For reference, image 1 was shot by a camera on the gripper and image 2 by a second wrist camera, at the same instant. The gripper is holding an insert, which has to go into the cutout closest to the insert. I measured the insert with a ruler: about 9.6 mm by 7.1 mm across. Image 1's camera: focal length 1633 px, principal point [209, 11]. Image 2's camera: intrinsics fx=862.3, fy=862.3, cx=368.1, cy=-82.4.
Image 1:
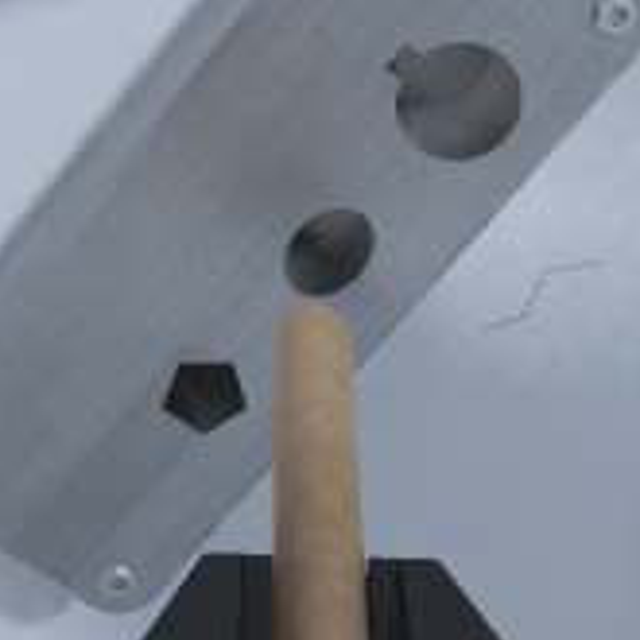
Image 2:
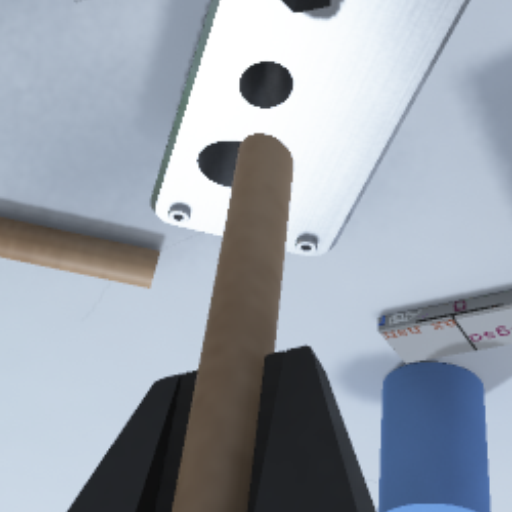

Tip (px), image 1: [312, 347]
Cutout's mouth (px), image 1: [328, 253]
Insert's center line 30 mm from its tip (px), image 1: [319, 583]
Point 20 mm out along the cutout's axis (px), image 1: [354, 352]
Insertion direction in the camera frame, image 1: [-0.05, -0.31, 0.95]
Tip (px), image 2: [266, 159]
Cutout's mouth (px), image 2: [266, 85]
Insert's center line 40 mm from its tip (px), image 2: [222, 464]
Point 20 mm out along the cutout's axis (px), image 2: [244, 196]
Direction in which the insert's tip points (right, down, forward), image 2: [0.00, -0.48, 0.88]
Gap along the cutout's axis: 16 mm
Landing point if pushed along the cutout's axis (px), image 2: [281, 73]
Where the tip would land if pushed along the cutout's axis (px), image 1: [296, 268]

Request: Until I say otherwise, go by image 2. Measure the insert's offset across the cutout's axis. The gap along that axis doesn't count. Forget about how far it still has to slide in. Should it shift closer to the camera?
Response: No

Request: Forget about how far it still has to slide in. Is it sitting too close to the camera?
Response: Yes

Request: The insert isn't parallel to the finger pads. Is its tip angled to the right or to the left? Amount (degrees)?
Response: 0°

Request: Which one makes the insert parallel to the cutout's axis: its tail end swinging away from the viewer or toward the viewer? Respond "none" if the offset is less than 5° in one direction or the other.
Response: Away

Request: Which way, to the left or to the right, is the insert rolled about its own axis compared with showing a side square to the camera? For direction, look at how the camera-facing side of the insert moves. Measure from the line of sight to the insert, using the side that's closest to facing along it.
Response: Left

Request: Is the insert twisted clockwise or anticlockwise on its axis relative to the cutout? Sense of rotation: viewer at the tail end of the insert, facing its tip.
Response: Anticlockwise

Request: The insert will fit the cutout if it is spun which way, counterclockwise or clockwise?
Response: clockwise

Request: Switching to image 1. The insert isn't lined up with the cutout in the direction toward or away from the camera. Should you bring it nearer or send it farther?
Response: Nearer

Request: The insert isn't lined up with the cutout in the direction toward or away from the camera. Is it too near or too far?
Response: Too far

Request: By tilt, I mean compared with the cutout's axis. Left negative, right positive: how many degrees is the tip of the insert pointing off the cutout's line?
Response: 6°

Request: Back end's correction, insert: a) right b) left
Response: a
